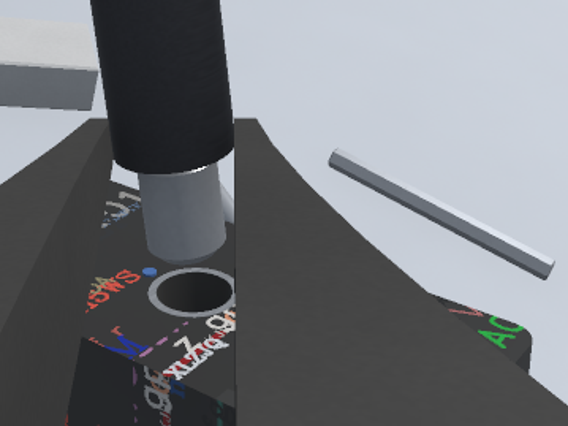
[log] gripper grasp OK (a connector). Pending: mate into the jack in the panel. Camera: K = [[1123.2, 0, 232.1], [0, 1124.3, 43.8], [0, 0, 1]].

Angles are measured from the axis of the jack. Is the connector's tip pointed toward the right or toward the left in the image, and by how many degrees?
Toward the right, 6°
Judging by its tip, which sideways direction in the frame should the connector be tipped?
Left
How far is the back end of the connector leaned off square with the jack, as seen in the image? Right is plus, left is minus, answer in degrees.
-6°
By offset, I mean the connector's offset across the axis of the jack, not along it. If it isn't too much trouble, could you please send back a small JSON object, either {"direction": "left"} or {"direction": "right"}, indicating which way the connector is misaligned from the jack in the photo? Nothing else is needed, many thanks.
{"direction": "left"}
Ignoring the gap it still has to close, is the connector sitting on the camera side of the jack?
Yes
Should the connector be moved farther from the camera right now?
Yes
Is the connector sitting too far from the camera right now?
No
